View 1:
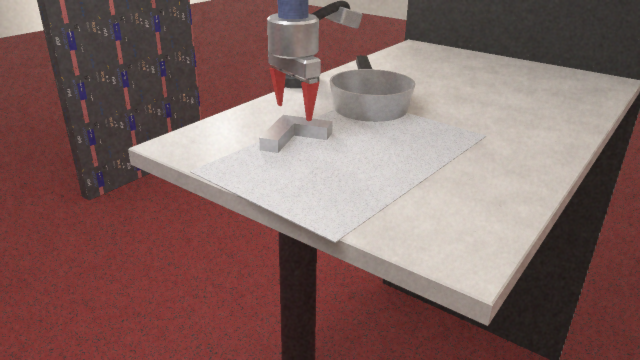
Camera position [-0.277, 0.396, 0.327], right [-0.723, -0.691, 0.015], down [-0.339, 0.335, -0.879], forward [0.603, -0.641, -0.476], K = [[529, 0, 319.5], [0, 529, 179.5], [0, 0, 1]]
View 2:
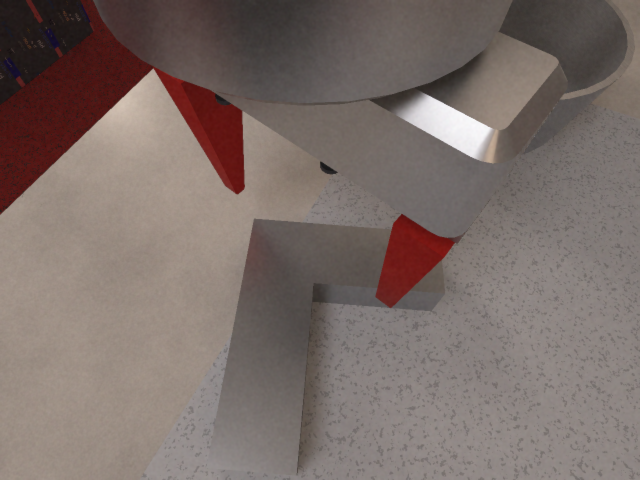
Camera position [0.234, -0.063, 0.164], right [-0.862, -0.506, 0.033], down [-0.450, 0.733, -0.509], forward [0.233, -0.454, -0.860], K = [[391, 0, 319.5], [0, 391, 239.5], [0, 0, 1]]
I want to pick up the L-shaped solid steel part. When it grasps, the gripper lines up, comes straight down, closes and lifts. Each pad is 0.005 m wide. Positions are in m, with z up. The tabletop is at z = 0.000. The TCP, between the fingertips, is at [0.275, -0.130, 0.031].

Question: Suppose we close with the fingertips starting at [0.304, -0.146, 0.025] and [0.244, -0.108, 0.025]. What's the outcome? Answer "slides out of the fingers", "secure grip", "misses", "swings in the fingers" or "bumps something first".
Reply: misses
